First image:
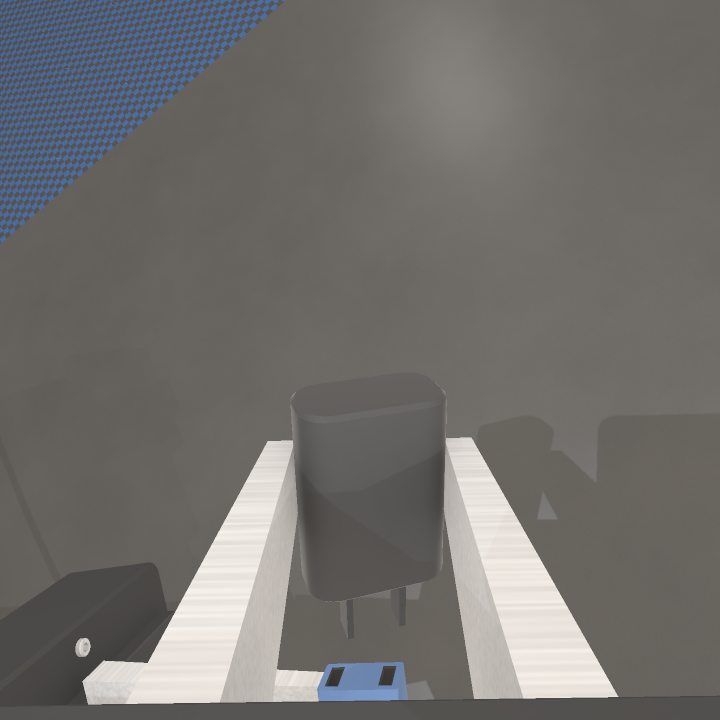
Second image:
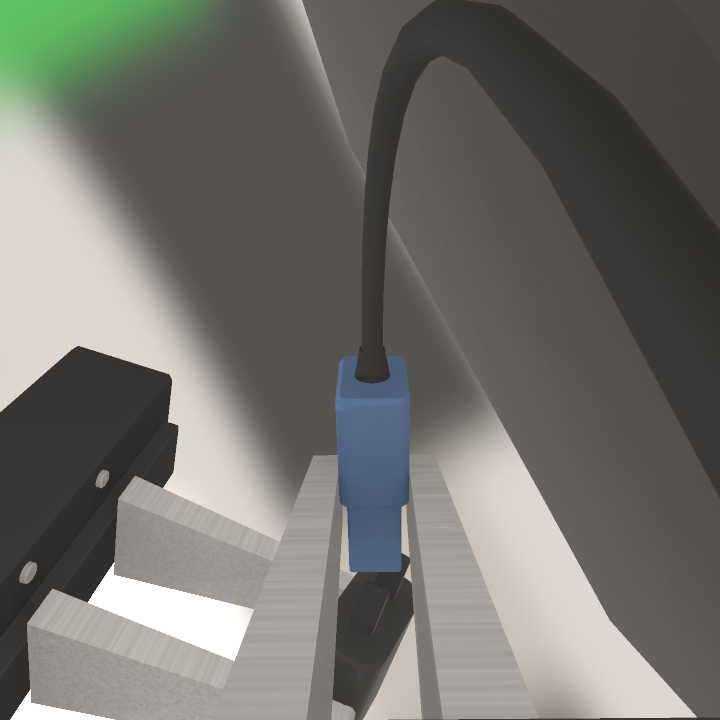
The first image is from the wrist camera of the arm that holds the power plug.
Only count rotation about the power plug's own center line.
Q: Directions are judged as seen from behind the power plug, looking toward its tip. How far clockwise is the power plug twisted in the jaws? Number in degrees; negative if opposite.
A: -18
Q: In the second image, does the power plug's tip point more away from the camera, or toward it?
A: toward
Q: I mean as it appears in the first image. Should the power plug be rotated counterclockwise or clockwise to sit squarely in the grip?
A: clockwise
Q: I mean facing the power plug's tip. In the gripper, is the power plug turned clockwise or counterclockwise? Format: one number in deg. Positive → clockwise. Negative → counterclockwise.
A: 18
